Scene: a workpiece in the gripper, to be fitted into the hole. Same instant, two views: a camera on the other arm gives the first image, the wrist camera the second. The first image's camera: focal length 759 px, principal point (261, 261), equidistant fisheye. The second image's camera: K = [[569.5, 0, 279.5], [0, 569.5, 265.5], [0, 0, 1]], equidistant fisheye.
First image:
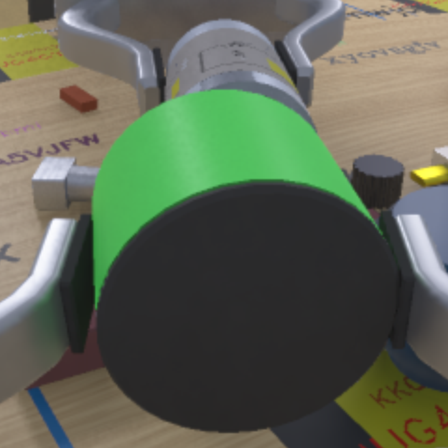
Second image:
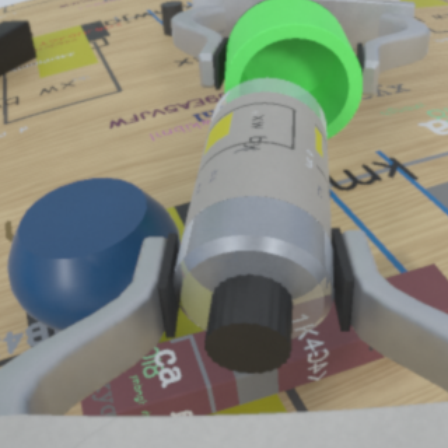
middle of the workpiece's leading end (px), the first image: (243, 159)
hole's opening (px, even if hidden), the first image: (215, 204)
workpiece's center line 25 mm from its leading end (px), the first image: (234, 121)
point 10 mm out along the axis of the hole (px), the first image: (208, 179)
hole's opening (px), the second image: (294, 89)
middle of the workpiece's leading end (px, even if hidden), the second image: (269, 125)
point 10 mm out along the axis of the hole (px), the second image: (296, 102)
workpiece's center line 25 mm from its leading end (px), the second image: (264, 175)
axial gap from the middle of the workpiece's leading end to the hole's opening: 21 mm
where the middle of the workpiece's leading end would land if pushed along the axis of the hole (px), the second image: (266, 95)
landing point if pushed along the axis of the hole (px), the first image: (264, 209)

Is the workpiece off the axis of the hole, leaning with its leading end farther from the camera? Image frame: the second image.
no

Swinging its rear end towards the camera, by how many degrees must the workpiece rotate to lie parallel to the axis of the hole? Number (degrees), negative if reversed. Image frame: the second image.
3

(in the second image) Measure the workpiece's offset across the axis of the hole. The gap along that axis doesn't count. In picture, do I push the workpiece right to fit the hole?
Yes

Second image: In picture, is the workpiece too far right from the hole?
No
